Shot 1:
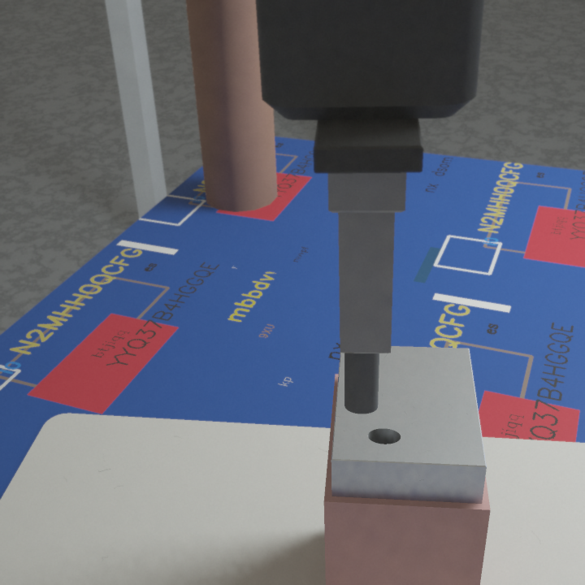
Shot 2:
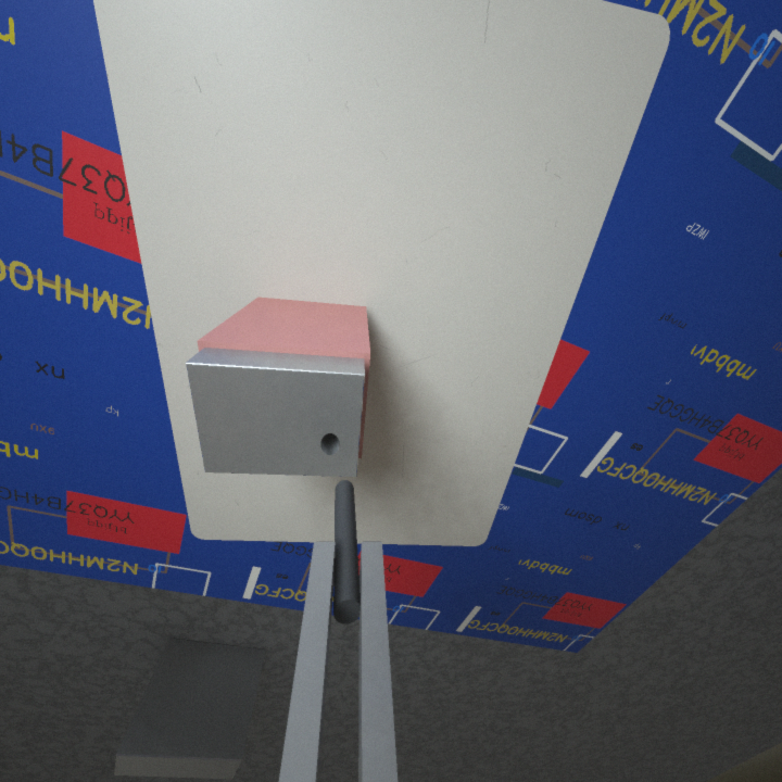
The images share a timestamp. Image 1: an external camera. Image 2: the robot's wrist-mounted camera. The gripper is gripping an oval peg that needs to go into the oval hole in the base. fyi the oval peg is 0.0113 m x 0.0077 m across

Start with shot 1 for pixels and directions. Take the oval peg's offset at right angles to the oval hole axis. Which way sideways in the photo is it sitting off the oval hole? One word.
left
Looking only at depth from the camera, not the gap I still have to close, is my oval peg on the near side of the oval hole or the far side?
It's on the near side.
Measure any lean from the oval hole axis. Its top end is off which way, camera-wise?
Toward the camera.
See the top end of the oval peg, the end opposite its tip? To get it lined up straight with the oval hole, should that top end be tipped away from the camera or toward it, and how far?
Away from the camera, 3 degrees.
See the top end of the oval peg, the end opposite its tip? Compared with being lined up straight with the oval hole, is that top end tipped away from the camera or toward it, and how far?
Toward the camera, 3 degrees.
